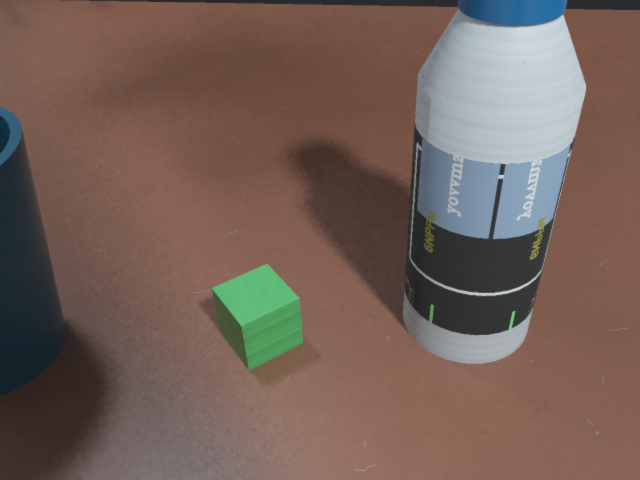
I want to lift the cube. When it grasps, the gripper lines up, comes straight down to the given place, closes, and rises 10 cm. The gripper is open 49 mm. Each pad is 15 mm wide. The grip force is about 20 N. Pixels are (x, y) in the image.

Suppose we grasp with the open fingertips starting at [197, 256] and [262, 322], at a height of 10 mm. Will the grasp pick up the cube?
No
